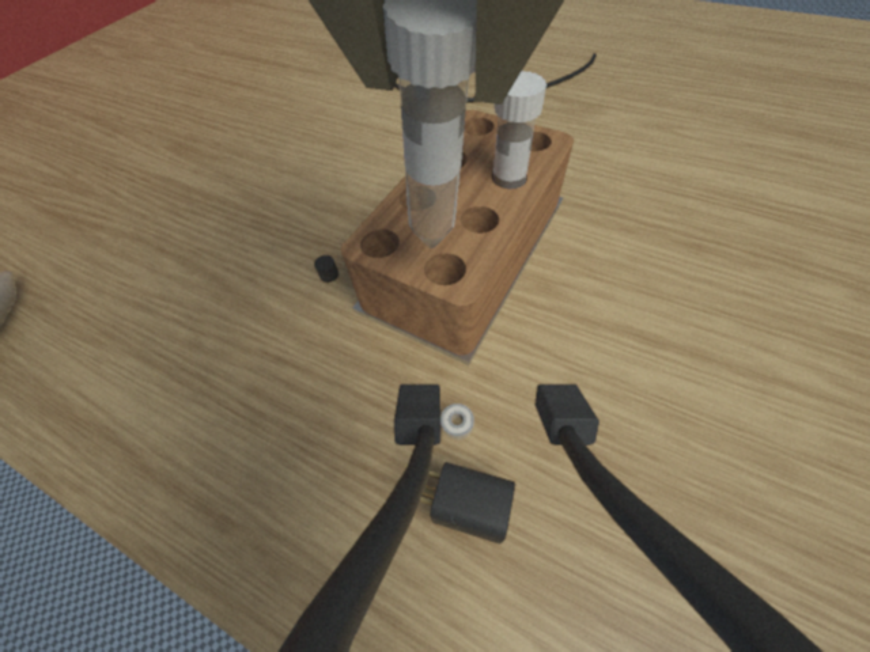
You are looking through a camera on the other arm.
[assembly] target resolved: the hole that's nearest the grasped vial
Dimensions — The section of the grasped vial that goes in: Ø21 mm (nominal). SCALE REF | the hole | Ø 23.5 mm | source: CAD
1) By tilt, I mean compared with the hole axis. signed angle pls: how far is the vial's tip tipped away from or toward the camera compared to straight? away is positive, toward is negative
+9°

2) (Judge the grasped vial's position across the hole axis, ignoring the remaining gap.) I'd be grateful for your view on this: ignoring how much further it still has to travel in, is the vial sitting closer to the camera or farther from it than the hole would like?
closer

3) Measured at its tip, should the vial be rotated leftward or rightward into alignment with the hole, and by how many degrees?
Rightward, 3°

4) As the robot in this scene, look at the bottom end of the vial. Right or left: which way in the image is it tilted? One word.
left

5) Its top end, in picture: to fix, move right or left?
left

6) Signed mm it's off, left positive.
6.4 mm

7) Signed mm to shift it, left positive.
-6.4 mm

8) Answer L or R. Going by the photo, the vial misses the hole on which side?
L
